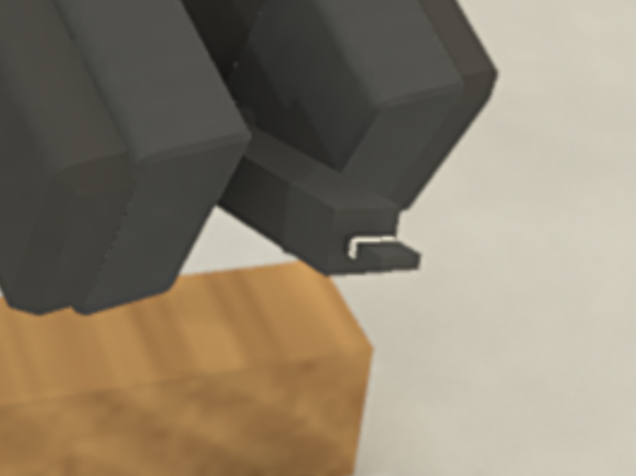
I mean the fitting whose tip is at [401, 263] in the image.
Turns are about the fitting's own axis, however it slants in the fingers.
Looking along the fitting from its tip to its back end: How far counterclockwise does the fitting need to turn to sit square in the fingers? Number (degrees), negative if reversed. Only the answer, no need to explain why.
12
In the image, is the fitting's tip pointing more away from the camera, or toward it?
toward
